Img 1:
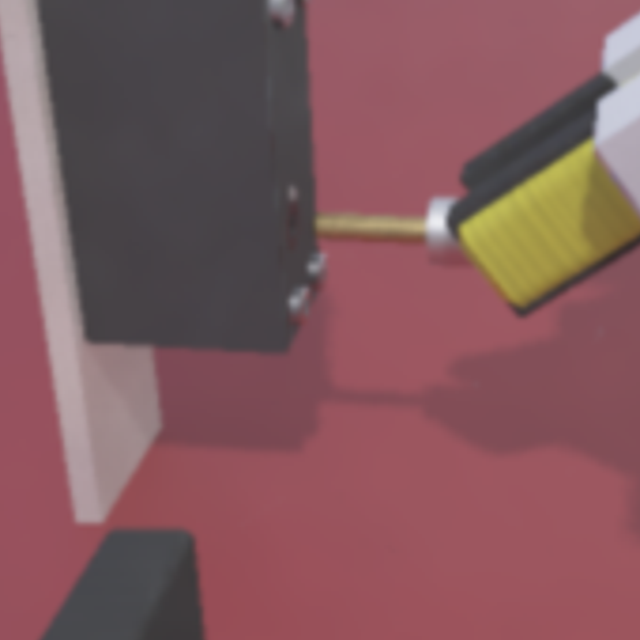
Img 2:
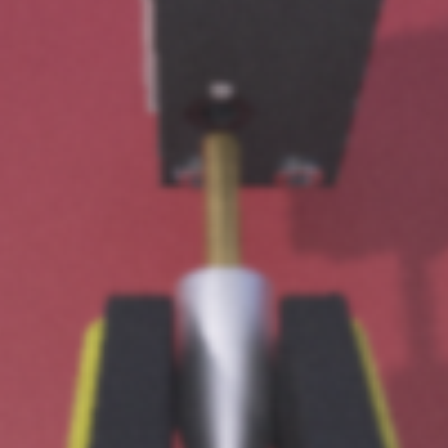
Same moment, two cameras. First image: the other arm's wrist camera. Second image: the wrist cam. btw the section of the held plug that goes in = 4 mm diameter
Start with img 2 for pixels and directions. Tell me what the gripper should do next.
It's lined up and straight, so push it straight in.
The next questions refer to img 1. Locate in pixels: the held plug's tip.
[314, 225]
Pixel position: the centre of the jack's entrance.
[292, 224]
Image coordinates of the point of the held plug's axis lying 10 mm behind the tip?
[379, 229]
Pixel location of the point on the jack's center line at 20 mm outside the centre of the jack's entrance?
[423, 231]
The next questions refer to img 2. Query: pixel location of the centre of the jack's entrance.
[219, 113]
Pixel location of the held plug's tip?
[220, 138]
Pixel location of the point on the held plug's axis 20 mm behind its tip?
[224, 305]
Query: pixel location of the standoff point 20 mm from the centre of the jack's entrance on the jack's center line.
[222, 275]
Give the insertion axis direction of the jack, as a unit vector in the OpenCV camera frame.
[0.00, -0.83, 0.55]
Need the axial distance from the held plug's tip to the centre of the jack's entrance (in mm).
3.4
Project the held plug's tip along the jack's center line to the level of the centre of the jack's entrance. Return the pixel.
[220, 113]
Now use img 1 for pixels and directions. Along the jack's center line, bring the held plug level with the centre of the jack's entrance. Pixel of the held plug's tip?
[292, 224]
